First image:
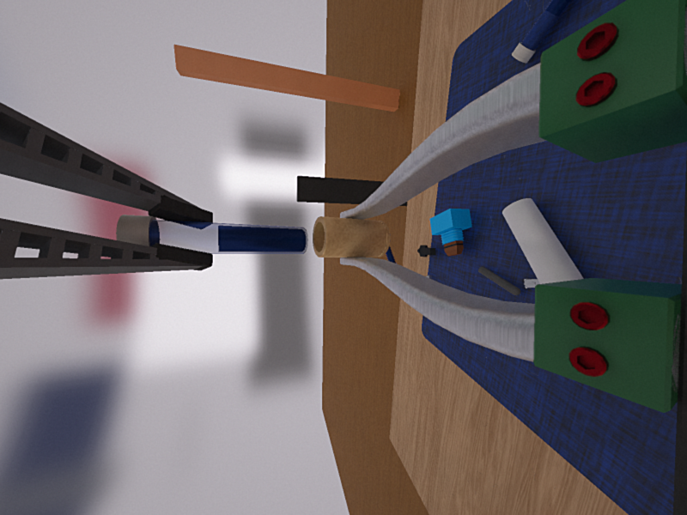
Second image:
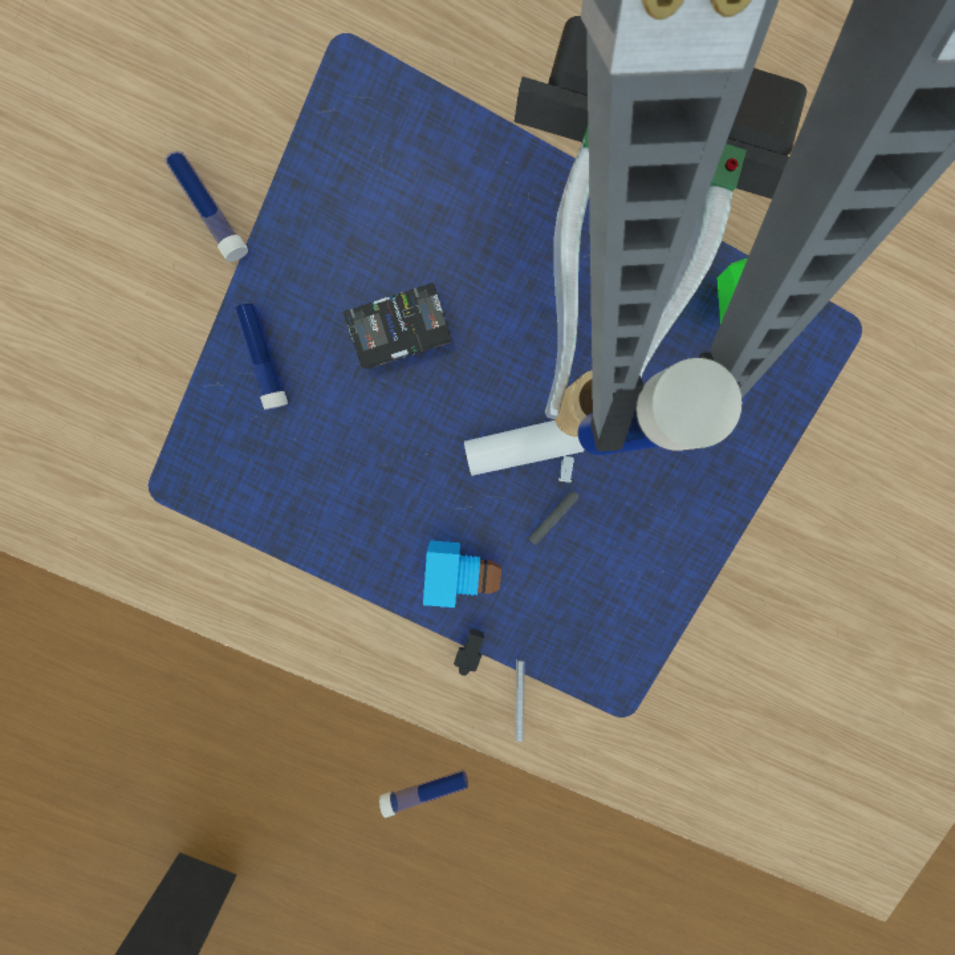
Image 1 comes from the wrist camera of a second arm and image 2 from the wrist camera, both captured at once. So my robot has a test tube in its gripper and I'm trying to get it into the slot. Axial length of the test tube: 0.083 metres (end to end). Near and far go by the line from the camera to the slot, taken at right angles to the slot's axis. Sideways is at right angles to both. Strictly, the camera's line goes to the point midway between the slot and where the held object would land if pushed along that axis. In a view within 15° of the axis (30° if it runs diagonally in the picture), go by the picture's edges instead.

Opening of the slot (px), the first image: (318, 237)
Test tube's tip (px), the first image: (304, 240)
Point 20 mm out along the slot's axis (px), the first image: (283, 235)
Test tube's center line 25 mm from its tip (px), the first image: (260, 239)
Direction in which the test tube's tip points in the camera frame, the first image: [0.90, -0.01, 0.44]
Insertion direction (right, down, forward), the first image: [0.90, -0.01, 0.44]
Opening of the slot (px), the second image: (601, 399)
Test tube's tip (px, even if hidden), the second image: (598, 433)
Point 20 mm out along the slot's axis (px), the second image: (616, 390)
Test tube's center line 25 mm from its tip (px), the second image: (618, 427)
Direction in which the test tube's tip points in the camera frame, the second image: [-0.03, 0.00, 1.00]
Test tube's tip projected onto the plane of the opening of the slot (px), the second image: (595, 434)
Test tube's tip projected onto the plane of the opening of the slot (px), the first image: (311, 240)
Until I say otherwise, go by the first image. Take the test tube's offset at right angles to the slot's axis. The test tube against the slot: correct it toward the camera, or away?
toward the camera
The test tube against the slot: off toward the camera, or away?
away
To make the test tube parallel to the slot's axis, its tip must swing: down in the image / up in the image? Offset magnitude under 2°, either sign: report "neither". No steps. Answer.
neither
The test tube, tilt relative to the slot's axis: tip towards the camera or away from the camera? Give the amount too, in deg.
0°
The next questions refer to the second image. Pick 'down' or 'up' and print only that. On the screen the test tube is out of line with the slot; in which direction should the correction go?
up
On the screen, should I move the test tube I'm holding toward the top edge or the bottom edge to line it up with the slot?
top
